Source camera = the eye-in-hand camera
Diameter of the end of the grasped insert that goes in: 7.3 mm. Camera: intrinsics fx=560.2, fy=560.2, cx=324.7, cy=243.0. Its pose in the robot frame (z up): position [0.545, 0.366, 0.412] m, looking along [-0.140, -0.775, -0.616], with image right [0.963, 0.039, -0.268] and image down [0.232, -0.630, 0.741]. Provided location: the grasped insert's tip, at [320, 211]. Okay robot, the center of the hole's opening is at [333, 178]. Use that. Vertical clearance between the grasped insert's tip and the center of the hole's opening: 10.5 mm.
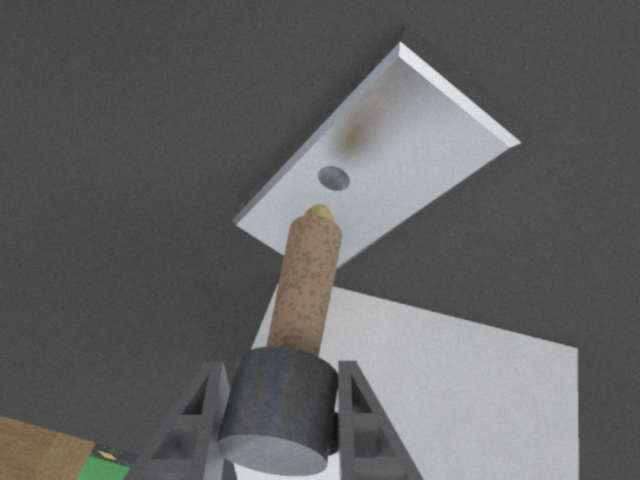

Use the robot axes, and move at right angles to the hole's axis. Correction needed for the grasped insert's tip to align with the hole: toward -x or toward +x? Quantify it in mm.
0.5 mm +x

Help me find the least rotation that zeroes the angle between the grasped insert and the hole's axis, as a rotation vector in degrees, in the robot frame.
[0, -8, 0]

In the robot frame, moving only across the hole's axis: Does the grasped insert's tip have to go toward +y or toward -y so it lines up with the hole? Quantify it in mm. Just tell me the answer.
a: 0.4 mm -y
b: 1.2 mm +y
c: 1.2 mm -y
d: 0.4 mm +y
b

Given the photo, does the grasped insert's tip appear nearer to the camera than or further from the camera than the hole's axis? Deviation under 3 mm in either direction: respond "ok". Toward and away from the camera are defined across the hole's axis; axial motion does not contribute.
ok

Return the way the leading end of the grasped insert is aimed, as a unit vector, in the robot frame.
[-0.13, 0.00, -0.99]

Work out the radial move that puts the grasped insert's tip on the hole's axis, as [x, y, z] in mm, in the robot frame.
[0.5, 1.2, 0.0]

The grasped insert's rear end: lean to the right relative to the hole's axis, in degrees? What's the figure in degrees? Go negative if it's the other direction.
7

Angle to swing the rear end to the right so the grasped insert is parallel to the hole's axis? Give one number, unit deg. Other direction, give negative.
-7

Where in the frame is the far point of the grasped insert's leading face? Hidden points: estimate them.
[317, 217]

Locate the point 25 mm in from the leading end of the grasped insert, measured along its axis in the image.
[303, 297]

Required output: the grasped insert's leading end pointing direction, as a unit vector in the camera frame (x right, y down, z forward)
[0.14, -0.76, 0.63]

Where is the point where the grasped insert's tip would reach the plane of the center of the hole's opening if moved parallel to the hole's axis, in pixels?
[331, 181]
